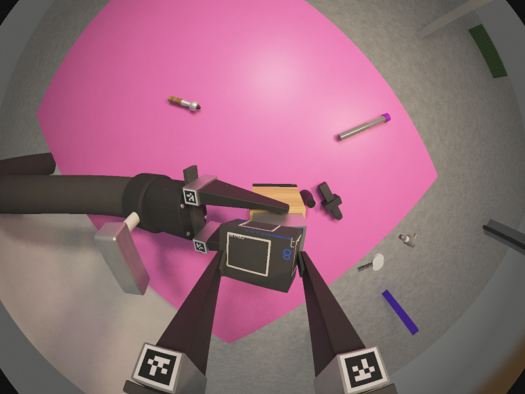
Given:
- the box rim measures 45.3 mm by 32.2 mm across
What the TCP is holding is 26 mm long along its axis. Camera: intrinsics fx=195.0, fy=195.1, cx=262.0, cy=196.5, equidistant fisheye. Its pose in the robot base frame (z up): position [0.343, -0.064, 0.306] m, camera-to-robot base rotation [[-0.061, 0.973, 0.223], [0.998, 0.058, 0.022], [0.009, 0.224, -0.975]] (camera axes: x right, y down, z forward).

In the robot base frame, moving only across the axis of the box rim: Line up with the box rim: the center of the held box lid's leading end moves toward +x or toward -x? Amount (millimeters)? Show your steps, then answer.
Move to the right ≈ 10.3 mm, along [-0.13, 0.99, 0.03]
Move further from the camera ≈ 7.7 mm, along [0.97, 0.13, -0.22]
x: 10.3 × -0.13 + 7.7 × 0.97 = 6.1 mm
Final answer: 6.1 mm +x
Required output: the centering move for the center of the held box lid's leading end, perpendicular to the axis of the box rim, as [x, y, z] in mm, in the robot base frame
[6.1, 11.3, -1.4]
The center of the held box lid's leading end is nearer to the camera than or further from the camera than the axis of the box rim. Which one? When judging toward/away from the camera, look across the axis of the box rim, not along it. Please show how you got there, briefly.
Leading end at [266, 247], box rim at [278, 241]
Gap along the axis ≈ 15.6 mm
Pushed straight on, it lands at [265, 235]
Its miss has a component of 7.2 px nearer to the camera
Scale that way ≈ 0.93 px/mm
Offset = 7.2 / 0.93 = 7.7 mm
Final answer: nearer
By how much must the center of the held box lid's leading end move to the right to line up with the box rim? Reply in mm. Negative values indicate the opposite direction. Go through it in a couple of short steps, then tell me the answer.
Leading end at [266, 247], box rim at [278, 241]
Gap along the axis ≈ 15.6 mm
Pushed straight on, it lands at [265, 235]
Its miss has a component of 12.2 px to the left
Scale that way ≈ 1.18 px/mm
Offset = 12.2 / 1.18 = 10.3 mm
Final answer: 10.3
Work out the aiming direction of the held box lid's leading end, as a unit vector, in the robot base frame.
[0.12, 0.37, -0.92]
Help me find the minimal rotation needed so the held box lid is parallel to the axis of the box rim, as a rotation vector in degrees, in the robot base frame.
[-22, 19, 5]
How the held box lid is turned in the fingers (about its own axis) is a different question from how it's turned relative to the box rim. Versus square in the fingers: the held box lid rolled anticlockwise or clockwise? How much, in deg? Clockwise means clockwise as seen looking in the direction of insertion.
4° clockwise
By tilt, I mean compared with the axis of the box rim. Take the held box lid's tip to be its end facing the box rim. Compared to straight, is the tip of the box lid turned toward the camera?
No
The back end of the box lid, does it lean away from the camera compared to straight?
No
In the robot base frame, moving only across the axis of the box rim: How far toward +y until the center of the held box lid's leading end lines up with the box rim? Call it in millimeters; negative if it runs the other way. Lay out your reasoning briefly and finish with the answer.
Move to the right ≈ 10.3 mm, along [-0.13, 0.99, 0.03]
Move further from the camera ≈ 7.7 mm, along [0.97, 0.13, -0.22]
y: 10.3 × 0.99 + 7.7 × 0.13 = 11.2 mm
Final answer: 11.2
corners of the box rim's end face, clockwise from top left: [251, 226], [306, 226], [302, 255], [252, 255]
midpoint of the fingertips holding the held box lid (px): [261, 255]
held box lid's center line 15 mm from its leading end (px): [258, 253]
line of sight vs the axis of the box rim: 39°
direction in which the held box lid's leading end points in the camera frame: [0.35, -0.06, 0.93]
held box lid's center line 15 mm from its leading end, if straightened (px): [266, 261]
